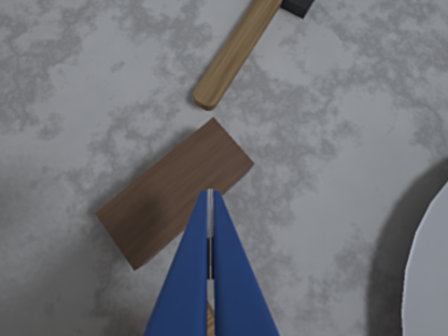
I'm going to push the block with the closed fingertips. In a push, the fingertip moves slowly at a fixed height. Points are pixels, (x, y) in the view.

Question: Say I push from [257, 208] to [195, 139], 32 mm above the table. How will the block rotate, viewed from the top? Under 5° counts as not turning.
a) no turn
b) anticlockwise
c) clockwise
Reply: b
